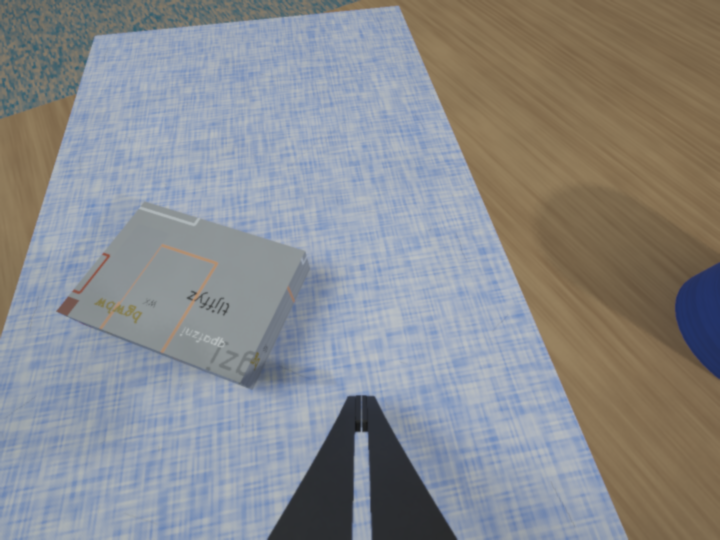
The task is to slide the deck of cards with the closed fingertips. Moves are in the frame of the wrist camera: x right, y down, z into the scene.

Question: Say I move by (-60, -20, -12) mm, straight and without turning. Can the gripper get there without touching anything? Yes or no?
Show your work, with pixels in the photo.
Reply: Path of the gripper's tip: (361, 399) to (193, 355)
Height above the table: 12 mm to 32 mm
Nothing is in the way.
Answer: Yes
